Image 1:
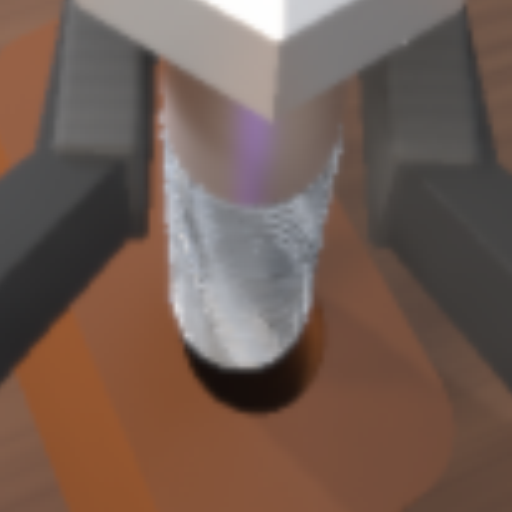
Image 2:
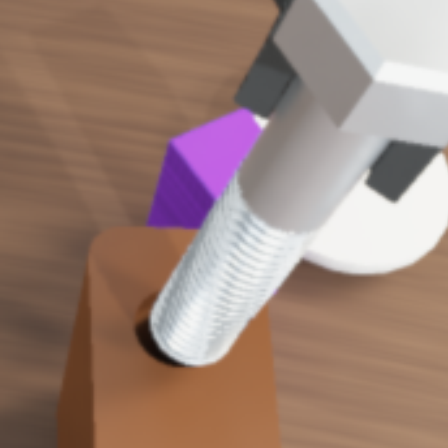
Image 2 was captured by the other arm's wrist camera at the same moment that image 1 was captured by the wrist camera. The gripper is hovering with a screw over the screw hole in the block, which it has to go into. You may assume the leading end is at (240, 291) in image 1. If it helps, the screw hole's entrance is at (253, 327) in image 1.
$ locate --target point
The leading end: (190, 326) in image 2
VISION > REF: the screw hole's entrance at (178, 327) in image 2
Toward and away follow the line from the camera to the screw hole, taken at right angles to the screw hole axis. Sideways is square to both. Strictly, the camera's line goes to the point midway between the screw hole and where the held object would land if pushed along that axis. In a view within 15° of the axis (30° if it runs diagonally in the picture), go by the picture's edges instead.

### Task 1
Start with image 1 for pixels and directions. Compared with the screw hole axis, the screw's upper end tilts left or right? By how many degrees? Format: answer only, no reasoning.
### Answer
left, 6°
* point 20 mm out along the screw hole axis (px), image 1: (275, 285)
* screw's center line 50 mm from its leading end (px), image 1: (249, 158)
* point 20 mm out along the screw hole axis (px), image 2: (193, 285)
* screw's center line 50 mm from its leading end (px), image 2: (262, 224)
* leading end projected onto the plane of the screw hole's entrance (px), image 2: (184, 341)
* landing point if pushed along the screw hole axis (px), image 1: (233, 306)
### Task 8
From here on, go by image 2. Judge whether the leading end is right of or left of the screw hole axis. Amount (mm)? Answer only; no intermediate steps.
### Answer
right, 3 mm
